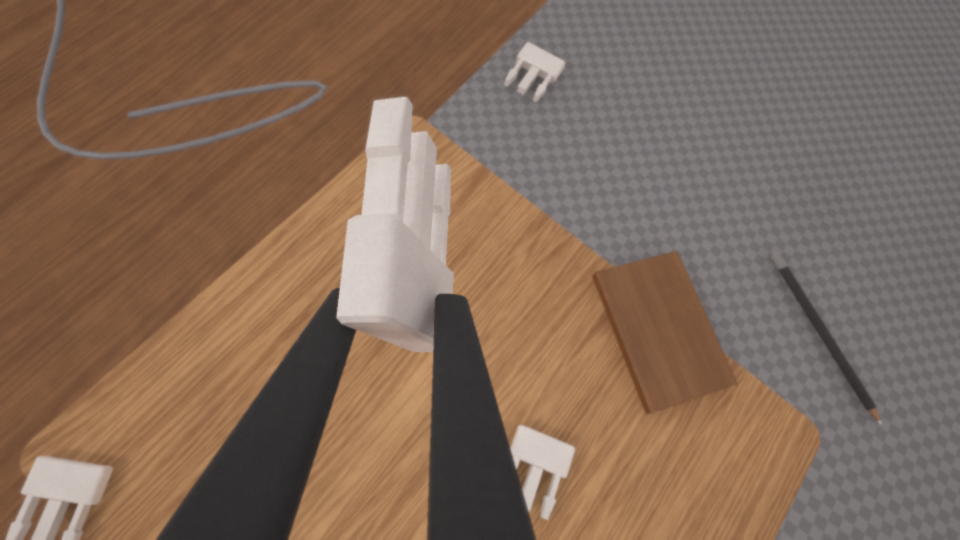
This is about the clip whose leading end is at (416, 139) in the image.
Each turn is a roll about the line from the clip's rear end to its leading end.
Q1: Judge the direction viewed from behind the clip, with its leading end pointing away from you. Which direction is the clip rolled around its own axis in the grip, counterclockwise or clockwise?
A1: counterclockwise
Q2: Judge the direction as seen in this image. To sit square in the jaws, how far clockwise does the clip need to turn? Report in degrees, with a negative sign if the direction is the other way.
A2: 20
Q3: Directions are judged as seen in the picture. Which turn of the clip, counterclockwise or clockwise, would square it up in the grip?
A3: clockwise
